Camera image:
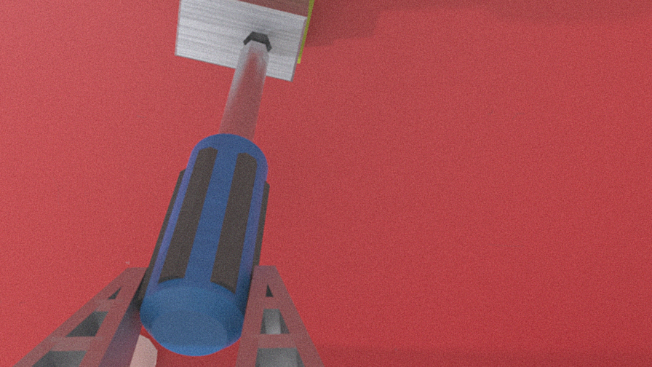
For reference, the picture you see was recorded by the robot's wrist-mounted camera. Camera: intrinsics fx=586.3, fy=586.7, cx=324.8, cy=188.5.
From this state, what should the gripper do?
Swing the held screwdriver's back end 3° toward the viewer, pivoting on its tip. Turn it 5° anticlockwise, as seen from its back end. Then push it straight in.
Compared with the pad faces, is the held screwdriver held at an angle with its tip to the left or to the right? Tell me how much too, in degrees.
1° right
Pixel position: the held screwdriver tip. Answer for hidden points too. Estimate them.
[255, 52]
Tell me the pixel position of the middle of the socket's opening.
[257, 44]
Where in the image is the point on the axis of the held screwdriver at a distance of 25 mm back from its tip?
[246, 89]
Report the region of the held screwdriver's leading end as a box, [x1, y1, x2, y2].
[243, 41, 267, 63]
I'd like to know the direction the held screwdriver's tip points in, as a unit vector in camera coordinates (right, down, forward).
[0.02, -0.64, 0.77]
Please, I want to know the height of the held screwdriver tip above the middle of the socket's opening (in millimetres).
6.6
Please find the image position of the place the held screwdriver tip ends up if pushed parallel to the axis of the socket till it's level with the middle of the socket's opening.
[257, 44]
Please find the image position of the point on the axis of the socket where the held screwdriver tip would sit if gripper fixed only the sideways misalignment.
[255, 52]
